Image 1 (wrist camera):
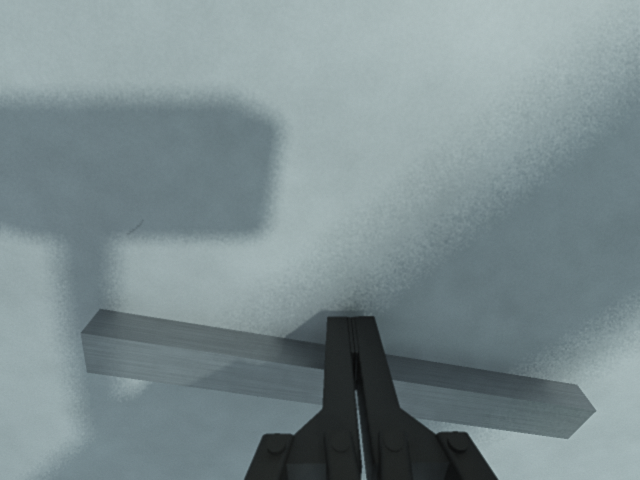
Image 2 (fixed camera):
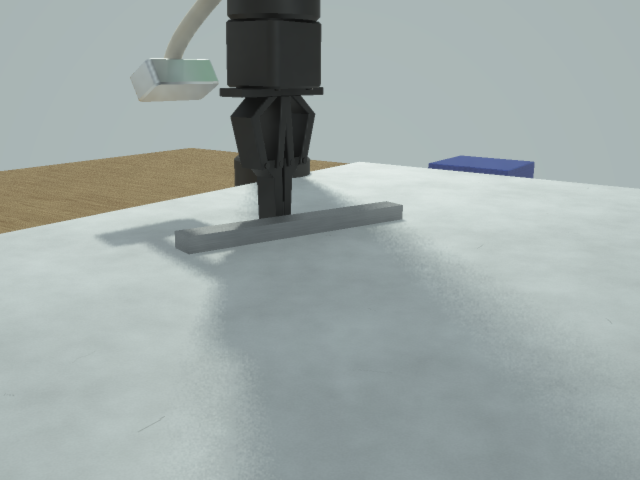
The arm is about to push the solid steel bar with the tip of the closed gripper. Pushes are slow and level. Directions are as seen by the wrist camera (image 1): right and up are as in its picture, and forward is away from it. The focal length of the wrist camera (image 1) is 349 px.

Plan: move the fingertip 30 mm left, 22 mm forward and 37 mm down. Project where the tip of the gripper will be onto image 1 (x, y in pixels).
[276, 409]

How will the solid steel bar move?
It slides, and turns counterclockwise by about 20° (seen from above).
